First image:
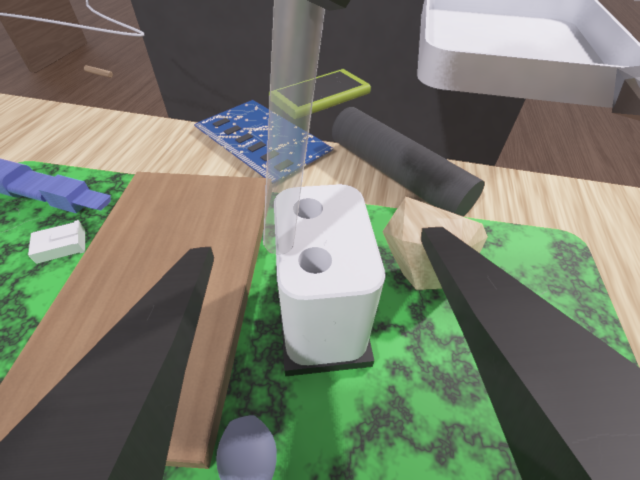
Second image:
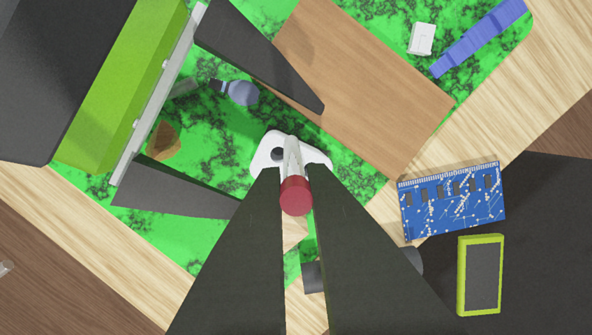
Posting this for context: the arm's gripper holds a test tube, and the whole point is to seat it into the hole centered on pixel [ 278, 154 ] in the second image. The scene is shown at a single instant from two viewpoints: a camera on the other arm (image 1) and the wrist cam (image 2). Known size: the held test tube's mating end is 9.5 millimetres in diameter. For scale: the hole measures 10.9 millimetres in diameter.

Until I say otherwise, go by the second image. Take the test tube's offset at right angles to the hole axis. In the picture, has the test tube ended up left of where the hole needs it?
No

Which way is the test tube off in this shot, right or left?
It's off to the right.

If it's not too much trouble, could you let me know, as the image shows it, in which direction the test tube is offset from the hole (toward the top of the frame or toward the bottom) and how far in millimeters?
Toward the top of the frame, 8.5 mm

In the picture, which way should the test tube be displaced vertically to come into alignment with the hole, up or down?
Down

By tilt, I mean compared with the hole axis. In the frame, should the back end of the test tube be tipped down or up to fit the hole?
up

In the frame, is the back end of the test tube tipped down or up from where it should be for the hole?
down

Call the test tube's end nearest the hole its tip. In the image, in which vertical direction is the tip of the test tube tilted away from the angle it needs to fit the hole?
Up
